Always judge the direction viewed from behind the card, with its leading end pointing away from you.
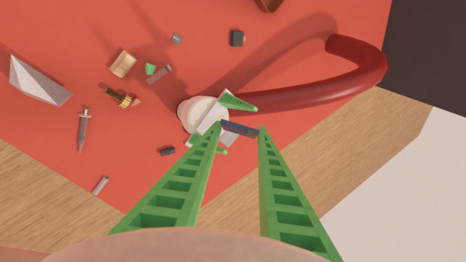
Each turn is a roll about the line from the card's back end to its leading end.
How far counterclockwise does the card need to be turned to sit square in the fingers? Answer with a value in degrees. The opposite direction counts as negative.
10.1
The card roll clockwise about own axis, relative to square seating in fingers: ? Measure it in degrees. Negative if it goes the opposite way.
10.1
